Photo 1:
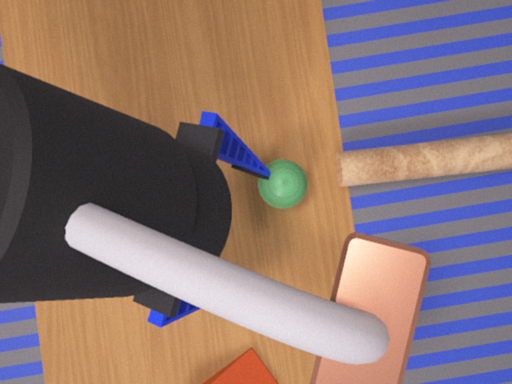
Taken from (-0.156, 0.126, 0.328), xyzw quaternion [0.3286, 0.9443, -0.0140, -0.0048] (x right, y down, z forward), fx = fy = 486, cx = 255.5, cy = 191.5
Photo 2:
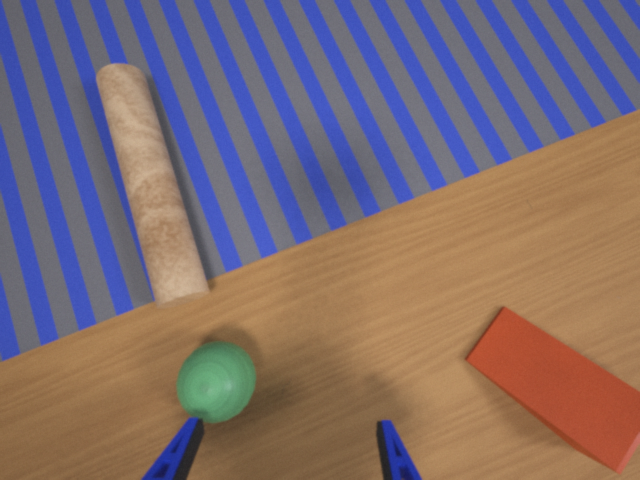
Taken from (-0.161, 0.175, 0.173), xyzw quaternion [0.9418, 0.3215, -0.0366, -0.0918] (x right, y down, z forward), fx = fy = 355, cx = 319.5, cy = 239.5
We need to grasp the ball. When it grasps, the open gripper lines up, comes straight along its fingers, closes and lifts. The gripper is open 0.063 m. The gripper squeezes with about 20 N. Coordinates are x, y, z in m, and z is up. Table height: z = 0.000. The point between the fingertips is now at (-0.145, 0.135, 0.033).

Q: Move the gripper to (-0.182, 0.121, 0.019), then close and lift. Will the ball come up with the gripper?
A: Yes.
